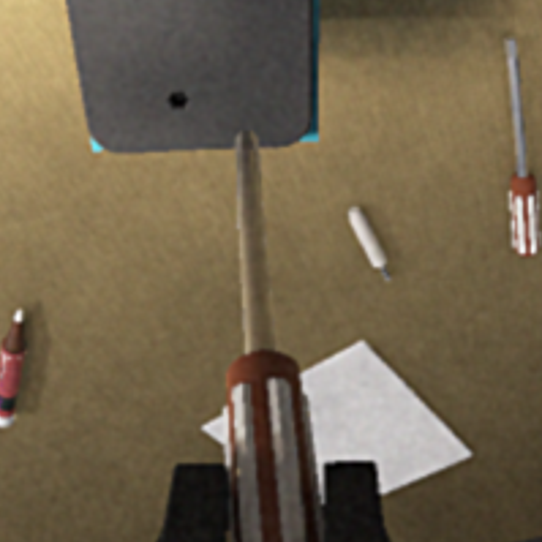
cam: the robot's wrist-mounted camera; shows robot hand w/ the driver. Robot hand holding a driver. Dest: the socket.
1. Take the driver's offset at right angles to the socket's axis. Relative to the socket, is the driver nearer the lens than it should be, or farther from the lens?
Nearer

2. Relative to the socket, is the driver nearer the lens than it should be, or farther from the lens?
Nearer

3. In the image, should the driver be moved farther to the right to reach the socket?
No

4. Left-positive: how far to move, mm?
21.1 mm

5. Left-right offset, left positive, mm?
-21.1 mm

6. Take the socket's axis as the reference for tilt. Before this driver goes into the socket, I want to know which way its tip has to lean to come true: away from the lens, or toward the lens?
Away from the lens

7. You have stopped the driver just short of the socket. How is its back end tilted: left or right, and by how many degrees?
Right, 6.0°

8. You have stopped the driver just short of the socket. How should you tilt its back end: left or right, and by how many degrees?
Left, 6.0°

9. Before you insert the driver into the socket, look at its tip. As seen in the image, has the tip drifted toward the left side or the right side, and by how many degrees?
The left side, 6.0 degrees
